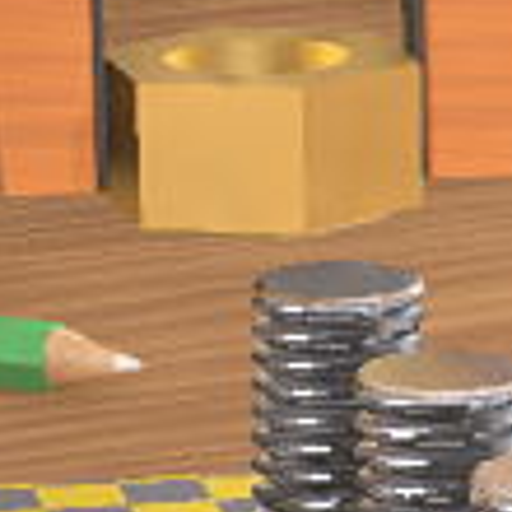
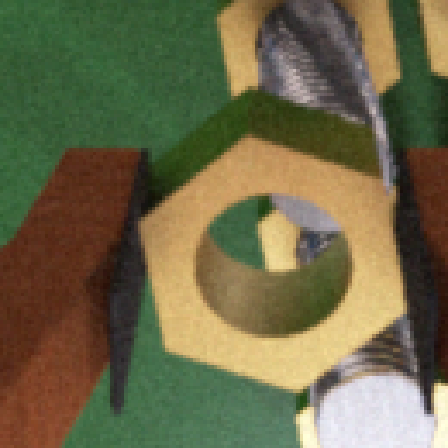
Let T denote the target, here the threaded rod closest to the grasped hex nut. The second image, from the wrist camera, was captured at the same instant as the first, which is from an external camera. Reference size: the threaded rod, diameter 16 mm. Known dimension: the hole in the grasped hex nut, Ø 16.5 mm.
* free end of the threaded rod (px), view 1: [339, 279]
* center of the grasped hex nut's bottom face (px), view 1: [262, 203]
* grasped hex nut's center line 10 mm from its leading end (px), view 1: [259, 95]
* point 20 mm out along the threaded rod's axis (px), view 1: [339, 64]
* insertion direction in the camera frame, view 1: [-0.04, 0.98, 0.21]
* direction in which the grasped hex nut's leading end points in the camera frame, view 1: [-0.01, 0.98, 0.22]
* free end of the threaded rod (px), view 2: [329, 175]
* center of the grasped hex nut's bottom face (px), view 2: [273, 204]
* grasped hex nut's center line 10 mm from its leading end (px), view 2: [273, 249]
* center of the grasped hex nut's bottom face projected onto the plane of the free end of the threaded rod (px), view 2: [271, 176]
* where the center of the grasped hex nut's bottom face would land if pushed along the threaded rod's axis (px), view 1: [262, 280]
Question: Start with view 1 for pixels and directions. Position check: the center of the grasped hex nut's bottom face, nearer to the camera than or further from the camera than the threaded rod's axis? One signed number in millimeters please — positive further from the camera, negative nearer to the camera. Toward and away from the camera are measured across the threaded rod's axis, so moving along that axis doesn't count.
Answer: -0.5
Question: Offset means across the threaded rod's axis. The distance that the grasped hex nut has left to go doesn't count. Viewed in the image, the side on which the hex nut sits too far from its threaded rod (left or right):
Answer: Left
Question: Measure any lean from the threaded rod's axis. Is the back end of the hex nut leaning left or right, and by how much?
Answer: Left, 2°
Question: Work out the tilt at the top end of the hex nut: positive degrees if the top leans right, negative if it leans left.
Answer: -2°
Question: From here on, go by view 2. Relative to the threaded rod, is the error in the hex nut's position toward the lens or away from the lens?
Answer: Toward the lens
